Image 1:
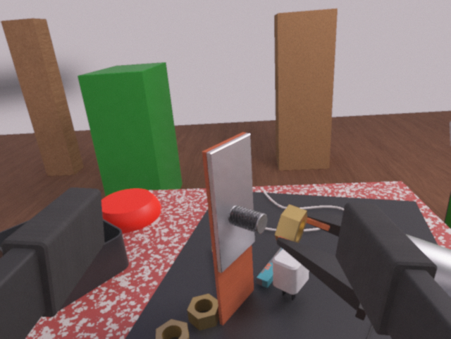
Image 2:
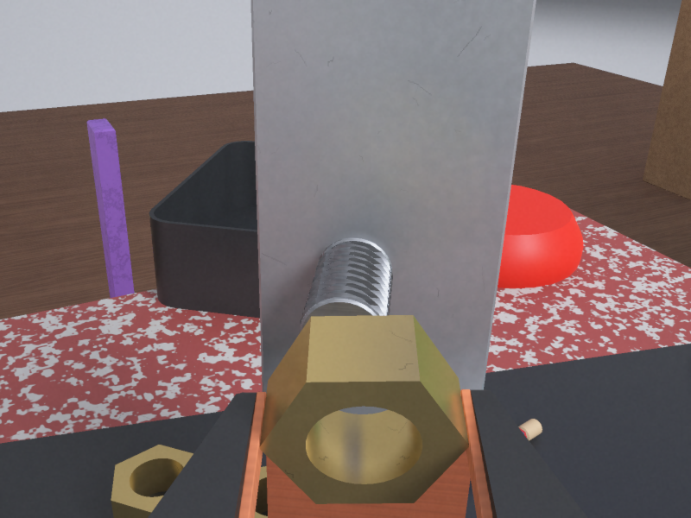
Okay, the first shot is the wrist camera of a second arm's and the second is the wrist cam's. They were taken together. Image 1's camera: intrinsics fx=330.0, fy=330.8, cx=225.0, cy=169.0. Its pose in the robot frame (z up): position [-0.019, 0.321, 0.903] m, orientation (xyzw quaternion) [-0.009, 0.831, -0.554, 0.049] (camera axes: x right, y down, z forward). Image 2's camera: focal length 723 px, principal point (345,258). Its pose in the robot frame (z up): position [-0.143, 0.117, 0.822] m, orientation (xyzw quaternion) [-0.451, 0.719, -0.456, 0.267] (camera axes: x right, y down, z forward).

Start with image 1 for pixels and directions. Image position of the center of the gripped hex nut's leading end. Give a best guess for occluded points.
(282,223)
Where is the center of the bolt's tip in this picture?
(262,223)
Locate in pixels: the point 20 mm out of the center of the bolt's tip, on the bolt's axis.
(281,229)
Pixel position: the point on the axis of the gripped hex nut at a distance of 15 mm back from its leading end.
(298,229)
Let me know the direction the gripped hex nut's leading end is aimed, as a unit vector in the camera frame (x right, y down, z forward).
[-0.85, -0.29, 0.43]
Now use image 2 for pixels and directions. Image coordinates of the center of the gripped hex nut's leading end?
(362,378)
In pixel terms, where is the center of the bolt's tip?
(342,338)
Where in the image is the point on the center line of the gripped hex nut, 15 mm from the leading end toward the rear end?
(363,438)
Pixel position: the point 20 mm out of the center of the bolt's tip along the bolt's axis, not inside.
(331,392)
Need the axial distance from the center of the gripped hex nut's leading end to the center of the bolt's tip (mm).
18.0 mm
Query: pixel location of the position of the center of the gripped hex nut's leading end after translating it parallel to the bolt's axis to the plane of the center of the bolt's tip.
(369,329)
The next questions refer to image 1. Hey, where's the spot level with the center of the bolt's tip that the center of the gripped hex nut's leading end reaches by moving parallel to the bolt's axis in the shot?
(265,218)
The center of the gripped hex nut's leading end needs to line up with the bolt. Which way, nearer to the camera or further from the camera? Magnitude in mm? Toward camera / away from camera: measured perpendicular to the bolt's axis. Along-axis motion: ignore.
nearer, 3.2 mm
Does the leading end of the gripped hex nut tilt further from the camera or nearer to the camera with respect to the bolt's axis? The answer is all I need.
nearer
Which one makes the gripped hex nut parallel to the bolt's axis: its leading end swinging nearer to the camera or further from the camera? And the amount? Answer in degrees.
further, 10°
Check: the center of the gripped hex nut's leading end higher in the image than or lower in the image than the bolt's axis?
higher
